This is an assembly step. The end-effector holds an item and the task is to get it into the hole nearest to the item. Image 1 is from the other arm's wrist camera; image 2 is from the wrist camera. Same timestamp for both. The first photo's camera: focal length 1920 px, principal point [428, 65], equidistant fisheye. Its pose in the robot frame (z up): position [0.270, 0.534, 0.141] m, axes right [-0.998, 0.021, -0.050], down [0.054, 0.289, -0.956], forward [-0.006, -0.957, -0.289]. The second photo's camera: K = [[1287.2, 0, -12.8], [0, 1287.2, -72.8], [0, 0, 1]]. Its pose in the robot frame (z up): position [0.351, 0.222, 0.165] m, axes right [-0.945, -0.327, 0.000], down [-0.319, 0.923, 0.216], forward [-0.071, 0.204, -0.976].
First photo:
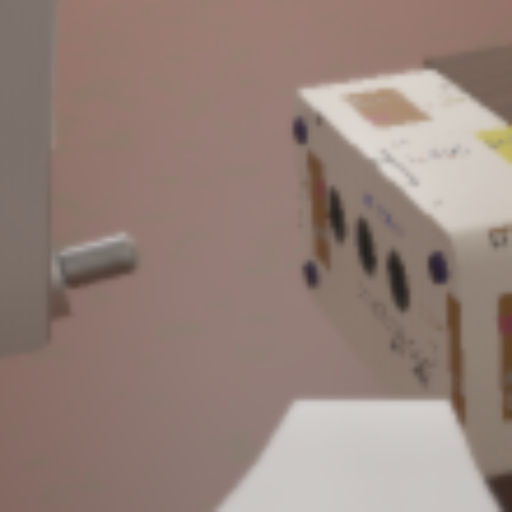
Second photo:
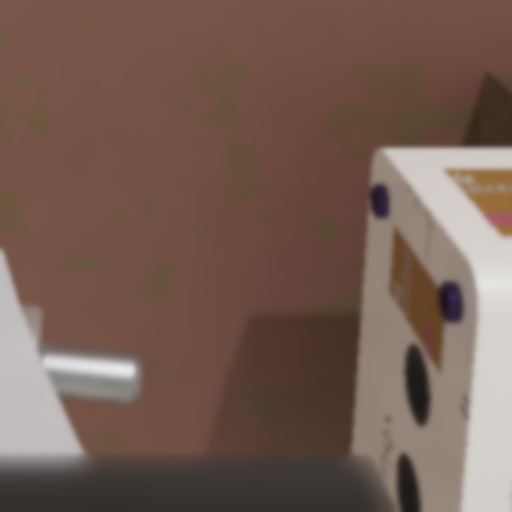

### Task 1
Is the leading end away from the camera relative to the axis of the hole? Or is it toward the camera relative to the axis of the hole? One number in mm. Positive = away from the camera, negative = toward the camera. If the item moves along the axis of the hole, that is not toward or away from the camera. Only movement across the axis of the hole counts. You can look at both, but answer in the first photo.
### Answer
0.6
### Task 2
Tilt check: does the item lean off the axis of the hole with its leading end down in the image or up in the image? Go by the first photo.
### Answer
up
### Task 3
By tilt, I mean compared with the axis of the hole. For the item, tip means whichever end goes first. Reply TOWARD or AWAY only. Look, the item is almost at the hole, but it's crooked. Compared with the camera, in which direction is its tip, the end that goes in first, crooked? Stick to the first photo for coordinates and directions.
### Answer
TOWARD
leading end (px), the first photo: [135, 251]
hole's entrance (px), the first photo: [336, 215]
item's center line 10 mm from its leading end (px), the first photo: [66, 270]
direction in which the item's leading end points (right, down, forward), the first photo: [0.94, -0.25, 0.24]
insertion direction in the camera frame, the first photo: [0.94, -0.15, 0.32]
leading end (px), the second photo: [140, 378]
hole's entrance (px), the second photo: [417, 384]
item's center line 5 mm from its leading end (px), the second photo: [92, 373]
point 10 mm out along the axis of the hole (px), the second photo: [322, 384]
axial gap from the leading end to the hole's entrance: 29.3 mm
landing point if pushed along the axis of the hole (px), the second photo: [416, 378]
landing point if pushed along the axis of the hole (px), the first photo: [335, 216]
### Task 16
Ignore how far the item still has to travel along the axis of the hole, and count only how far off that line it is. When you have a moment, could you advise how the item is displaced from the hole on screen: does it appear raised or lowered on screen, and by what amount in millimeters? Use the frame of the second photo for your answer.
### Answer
Raised, 0.6 mm
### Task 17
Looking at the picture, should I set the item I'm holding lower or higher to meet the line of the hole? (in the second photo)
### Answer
lower
